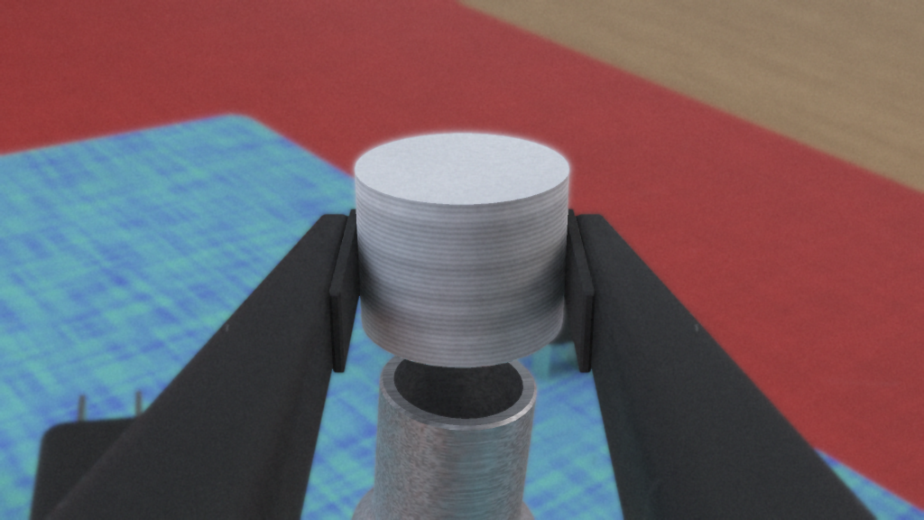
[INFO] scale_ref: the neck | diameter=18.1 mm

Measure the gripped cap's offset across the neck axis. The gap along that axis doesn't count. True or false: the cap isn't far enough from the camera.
False
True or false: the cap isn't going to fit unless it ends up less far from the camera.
True
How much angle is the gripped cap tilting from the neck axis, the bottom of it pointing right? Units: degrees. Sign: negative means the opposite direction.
4.7
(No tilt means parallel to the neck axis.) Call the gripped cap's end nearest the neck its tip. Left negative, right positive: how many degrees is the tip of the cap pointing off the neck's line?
4.7°
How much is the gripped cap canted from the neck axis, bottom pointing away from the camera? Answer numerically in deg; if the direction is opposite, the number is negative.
-2.6
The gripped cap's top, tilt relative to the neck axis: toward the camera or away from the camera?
away
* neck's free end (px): (458, 380)
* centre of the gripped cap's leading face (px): (461, 318)
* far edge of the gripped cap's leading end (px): (466, 275)
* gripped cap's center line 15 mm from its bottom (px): (461, 194)
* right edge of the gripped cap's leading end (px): (562, 320)
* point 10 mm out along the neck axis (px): (465, 304)
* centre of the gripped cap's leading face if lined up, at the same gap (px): (463, 328)
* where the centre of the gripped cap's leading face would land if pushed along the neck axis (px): (457, 370)
